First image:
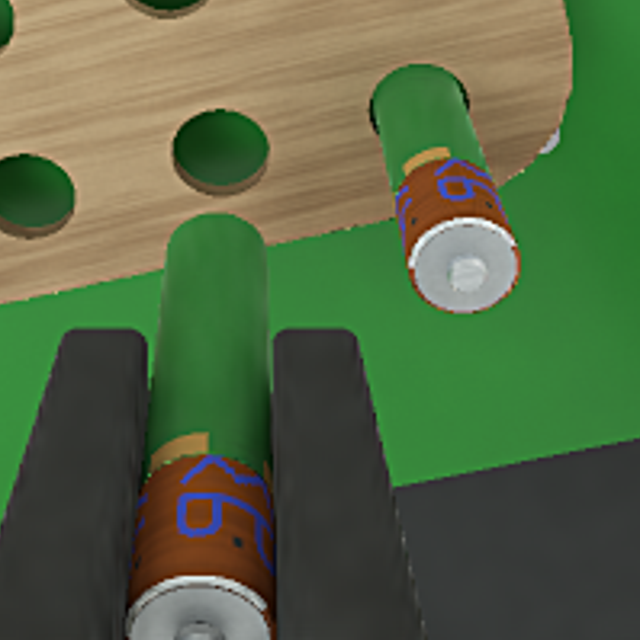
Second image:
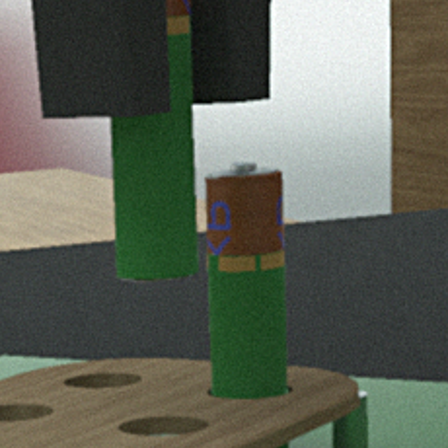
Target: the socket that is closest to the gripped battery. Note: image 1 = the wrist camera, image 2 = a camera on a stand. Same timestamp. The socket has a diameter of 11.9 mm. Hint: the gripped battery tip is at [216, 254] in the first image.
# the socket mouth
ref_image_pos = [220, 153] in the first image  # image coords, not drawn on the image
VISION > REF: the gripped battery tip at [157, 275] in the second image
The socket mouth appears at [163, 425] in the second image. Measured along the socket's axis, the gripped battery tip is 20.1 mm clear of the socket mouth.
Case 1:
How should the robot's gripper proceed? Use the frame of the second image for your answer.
It's lined up and straight, so guide it straight in.
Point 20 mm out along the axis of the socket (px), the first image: [216, 252]
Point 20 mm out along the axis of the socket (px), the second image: [157, 276]
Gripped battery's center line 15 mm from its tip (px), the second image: [153, 160]
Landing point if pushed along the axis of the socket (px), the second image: [163, 425]
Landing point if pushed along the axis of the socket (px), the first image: [220, 153]
